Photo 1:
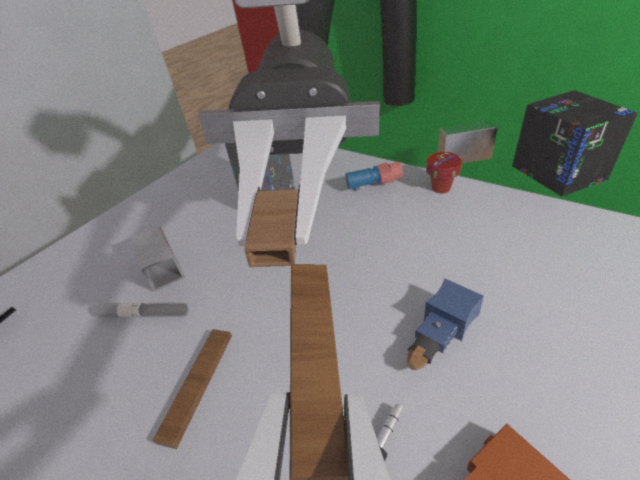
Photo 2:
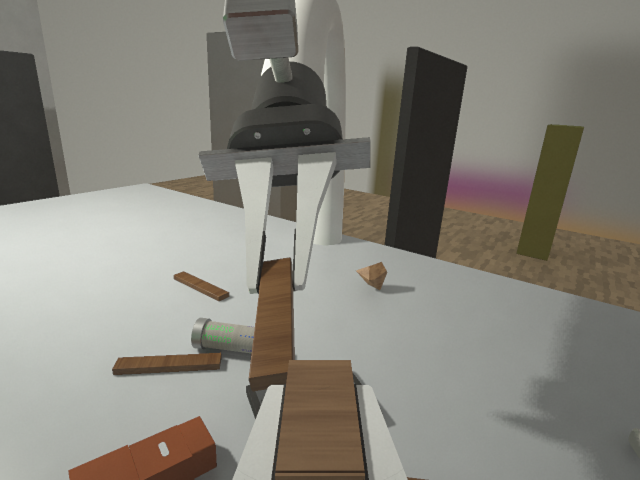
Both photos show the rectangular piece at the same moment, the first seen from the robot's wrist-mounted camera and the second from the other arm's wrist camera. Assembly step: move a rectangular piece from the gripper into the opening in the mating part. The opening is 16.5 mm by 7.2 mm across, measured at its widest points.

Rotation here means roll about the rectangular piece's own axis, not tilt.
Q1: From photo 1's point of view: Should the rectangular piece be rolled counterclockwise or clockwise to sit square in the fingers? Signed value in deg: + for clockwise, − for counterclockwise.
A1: -3
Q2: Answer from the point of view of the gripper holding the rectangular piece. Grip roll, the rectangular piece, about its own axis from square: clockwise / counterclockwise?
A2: Clockwise
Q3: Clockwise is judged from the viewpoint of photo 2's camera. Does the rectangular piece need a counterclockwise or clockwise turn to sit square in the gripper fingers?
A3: Clockwise
